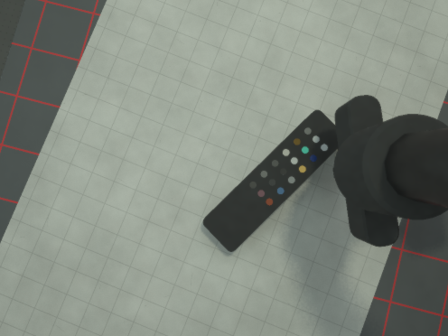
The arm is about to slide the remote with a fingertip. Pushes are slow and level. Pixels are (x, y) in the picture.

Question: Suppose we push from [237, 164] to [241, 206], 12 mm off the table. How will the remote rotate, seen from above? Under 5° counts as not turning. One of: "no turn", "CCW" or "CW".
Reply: CCW
